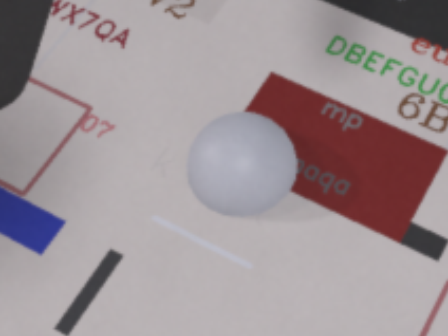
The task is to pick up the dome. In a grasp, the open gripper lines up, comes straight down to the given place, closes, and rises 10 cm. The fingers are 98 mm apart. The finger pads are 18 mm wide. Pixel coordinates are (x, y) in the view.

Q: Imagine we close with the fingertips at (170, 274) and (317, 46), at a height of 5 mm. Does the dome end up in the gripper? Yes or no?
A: Yes
